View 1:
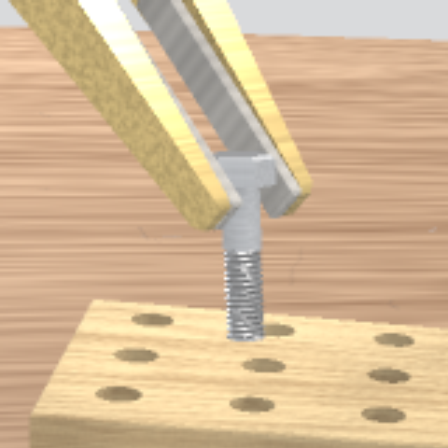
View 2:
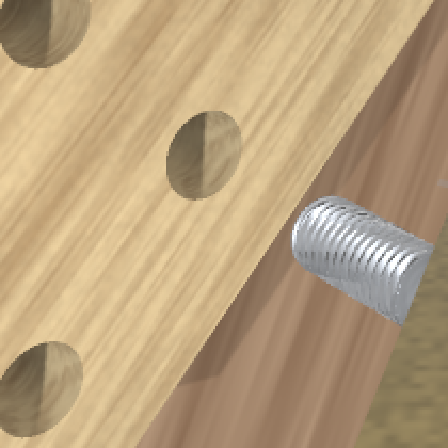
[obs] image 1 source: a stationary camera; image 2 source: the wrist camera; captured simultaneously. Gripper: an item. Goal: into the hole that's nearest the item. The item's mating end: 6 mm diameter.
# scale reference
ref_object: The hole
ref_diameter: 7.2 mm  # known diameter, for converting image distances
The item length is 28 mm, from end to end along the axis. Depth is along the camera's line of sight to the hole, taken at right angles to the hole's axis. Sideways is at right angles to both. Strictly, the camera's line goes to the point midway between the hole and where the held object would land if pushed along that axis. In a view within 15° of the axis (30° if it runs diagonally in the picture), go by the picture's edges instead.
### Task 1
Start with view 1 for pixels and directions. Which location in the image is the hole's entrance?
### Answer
[252, 404]
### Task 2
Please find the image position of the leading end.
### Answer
[246, 338]
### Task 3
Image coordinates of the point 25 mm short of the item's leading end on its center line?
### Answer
[239, 174]
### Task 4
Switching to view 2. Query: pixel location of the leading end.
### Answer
[323, 232]
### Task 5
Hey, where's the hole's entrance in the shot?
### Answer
[204, 155]
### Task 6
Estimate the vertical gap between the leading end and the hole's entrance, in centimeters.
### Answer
1.20 cm
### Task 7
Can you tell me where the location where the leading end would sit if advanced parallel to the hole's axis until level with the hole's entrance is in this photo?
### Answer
[225, 187]
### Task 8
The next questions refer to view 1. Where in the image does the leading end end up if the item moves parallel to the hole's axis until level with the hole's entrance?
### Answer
[244, 411]
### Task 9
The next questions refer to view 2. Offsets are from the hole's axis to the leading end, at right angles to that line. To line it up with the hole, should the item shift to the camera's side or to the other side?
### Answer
the camera's side
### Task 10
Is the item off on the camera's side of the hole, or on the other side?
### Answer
the other side
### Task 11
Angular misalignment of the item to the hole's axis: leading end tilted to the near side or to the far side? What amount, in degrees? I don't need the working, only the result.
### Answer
far side, 8.5°
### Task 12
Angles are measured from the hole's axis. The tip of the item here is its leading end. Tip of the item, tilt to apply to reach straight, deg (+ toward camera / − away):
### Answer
8.5°
